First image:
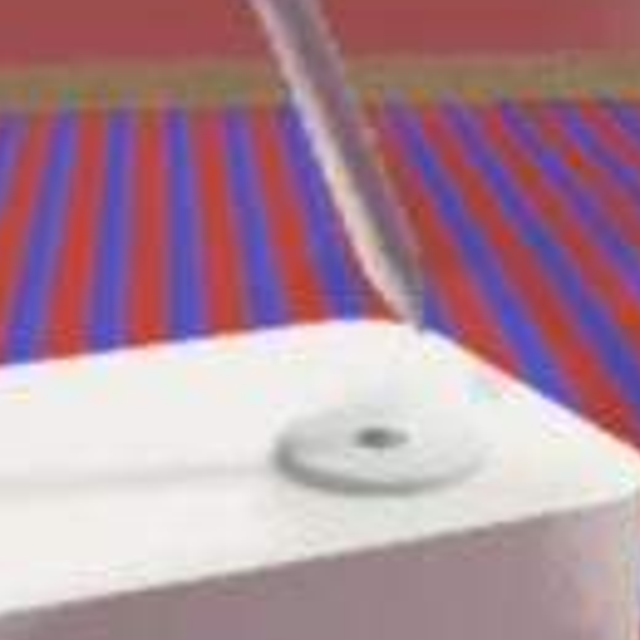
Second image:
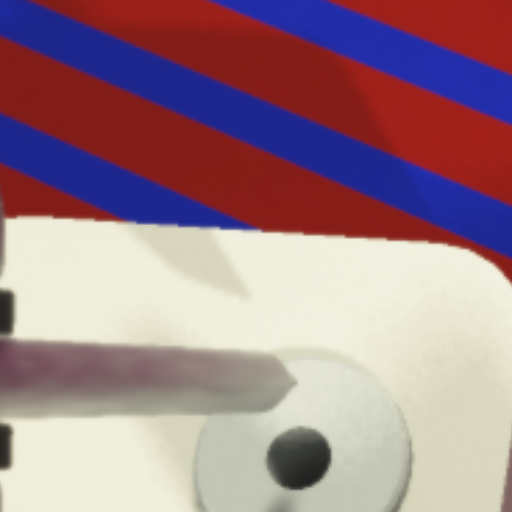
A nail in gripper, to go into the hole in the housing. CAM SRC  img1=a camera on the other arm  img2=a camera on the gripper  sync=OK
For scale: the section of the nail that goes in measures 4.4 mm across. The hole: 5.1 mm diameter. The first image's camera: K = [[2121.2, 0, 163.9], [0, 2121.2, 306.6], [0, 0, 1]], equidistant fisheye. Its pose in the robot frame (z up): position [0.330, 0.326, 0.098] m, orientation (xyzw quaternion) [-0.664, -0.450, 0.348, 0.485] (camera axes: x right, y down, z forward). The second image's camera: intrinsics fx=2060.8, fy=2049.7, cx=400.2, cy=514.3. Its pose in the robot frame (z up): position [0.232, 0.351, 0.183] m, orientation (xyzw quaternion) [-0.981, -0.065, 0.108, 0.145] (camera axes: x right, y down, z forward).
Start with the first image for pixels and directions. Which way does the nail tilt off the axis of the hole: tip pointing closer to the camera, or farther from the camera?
farther
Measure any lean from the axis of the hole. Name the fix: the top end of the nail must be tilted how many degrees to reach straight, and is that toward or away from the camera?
5.3 degrees away from the camera
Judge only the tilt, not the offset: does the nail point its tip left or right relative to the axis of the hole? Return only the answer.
right
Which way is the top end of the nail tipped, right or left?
It's tipped left.
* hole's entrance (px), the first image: (379, 438)
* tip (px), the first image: (421, 334)
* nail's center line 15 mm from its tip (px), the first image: (351, 164)
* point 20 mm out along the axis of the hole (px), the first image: (380, 193)
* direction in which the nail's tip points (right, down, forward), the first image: [0.39, 0.87, 0.31]
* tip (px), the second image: (293, 382)
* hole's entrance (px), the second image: (298, 458)
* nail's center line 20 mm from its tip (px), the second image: (176, 380)
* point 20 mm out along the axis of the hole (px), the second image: (227, 362)
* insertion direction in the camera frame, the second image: [0.19, 0.30, 0.93]
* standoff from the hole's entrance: 8.6 mm
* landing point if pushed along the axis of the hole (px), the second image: (320, 422)
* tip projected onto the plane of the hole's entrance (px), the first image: (420, 437)
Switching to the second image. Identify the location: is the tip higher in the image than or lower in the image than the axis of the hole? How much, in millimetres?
2.8 mm higher
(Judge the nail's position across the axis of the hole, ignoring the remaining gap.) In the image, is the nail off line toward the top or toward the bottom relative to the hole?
Toward the top
